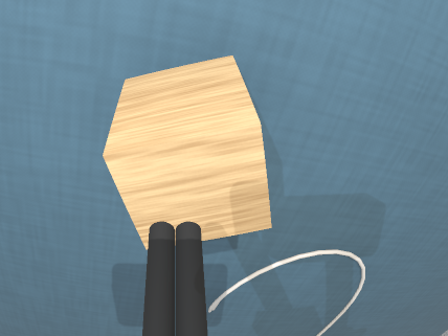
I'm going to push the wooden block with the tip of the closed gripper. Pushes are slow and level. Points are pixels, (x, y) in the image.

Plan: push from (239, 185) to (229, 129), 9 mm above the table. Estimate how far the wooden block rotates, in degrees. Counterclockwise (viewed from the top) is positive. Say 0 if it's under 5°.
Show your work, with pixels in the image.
In the image, it goes mostly up.
The center of mass is at (192, 147). Projected to the push's height, it's at (190, 122).
The push's line passes right of the center of mass.
Pushing up, right of the center of mass, turns it counterclockwise.
Answer: 24
